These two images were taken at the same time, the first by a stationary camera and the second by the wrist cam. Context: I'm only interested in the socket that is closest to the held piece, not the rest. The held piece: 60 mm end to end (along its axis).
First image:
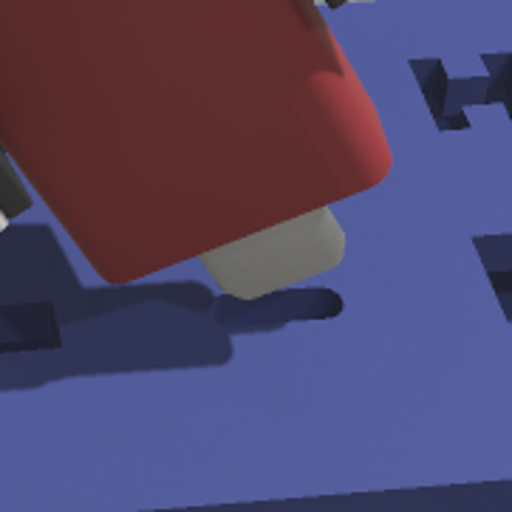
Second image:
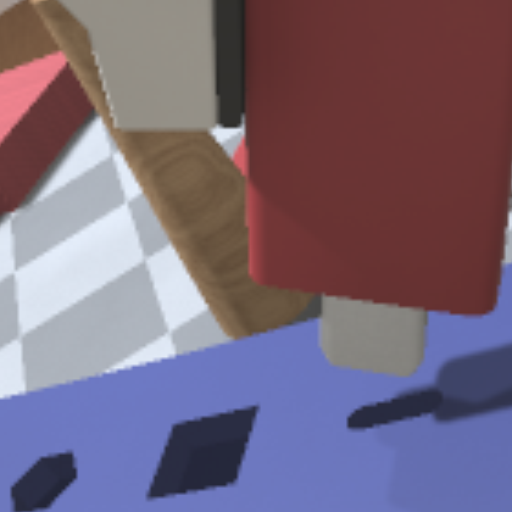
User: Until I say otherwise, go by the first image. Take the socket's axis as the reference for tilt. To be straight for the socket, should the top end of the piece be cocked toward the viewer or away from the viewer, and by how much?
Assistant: Away from the viewer, 14°
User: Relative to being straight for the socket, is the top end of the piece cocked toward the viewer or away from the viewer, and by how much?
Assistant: Toward the viewer, 14°
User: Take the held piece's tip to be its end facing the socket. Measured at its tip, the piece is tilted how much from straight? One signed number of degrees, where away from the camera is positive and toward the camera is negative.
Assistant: +14°
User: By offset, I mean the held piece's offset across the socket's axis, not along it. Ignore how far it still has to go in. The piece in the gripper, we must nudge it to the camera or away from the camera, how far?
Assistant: Away from the camera, 1.7 mm.
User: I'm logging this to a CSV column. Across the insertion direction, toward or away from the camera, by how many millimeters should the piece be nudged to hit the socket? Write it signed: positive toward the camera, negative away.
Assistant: -1.7
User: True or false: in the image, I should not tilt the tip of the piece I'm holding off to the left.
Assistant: False
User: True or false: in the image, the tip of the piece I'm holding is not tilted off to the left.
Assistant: True
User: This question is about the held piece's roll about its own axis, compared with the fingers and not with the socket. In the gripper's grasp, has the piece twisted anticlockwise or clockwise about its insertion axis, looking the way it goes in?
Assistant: Clockwise
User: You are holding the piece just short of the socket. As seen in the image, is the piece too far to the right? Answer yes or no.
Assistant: Yes
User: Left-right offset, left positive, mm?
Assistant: -0.7 mm
